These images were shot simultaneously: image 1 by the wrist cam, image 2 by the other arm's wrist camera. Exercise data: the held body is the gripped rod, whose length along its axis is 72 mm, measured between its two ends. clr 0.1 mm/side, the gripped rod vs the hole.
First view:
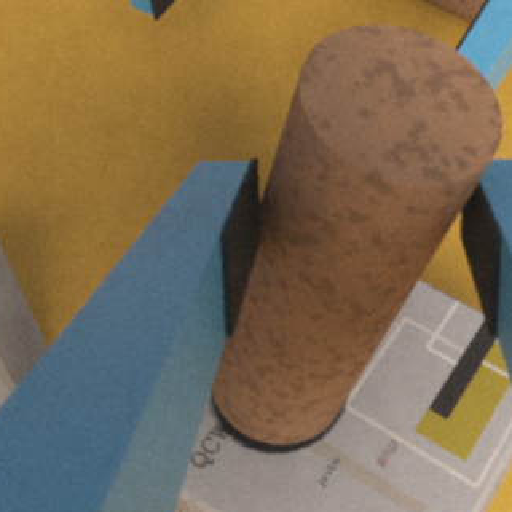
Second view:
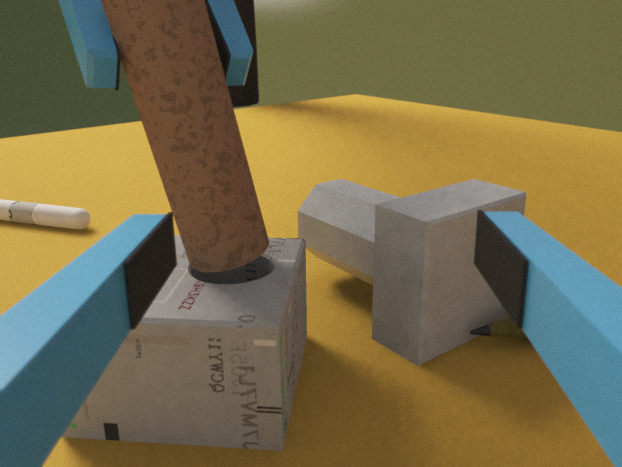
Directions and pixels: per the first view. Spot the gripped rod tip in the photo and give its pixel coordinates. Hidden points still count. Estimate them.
(278, 378)
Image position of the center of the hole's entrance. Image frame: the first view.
(277, 384)
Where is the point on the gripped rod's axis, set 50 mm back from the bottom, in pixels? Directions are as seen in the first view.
(352, 212)
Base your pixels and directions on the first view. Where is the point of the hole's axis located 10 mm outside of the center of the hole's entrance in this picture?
(276, 358)
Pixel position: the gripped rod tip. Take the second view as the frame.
(229, 251)
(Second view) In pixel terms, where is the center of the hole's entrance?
(232, 265)
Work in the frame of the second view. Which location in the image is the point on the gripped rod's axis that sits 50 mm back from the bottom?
(176, 75)
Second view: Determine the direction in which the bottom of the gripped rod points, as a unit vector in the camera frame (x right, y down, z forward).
[0.21, 0.88, 0.42]
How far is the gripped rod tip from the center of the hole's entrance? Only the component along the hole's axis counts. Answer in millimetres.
4.2 mm
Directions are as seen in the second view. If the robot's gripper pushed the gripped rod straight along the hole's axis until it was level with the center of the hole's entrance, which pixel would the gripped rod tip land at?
(230, 264)
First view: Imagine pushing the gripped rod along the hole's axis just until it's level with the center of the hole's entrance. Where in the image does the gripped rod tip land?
(279, 389)
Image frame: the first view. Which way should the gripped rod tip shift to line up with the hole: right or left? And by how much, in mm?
left, 0.2 mm
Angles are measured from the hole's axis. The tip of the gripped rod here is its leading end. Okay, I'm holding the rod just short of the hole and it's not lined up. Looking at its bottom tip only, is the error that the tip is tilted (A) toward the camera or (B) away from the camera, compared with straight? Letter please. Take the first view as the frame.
B
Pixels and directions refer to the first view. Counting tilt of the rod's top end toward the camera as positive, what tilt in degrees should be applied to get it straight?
-2°
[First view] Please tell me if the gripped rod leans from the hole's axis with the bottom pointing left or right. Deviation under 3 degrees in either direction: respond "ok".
left
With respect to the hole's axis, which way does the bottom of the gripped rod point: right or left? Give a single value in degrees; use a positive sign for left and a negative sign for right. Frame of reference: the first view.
12
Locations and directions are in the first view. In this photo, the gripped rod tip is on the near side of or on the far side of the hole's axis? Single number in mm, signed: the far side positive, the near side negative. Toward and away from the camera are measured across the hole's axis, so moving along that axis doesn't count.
-0.9
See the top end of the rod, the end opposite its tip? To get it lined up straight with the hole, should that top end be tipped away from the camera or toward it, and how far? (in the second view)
Away from the camera, 3 degrees.
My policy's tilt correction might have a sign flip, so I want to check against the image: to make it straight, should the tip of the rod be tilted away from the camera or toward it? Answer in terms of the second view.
The tip should be tilted toward the camera.
